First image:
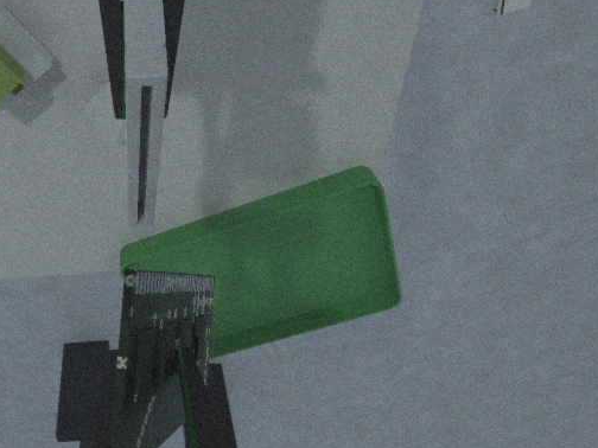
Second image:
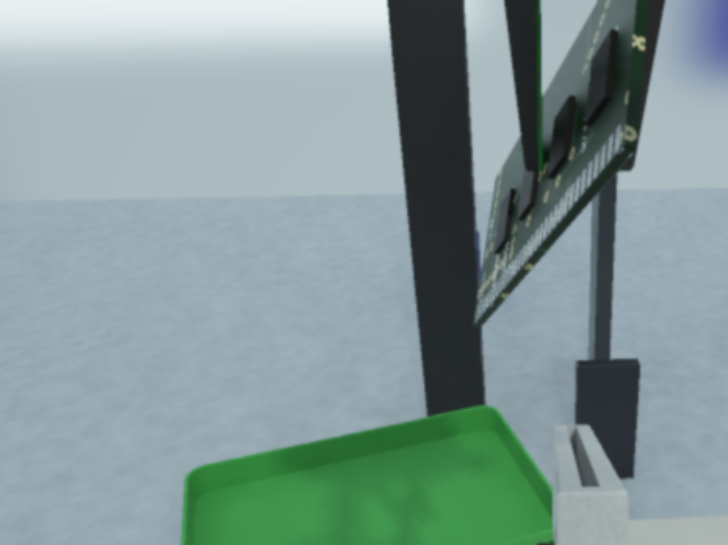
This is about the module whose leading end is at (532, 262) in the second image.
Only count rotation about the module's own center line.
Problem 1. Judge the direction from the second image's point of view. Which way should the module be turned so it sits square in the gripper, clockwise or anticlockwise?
Anticlockwise

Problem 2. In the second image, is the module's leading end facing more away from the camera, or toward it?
Toward

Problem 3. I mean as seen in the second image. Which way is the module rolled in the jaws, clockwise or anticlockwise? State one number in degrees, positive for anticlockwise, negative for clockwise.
-21
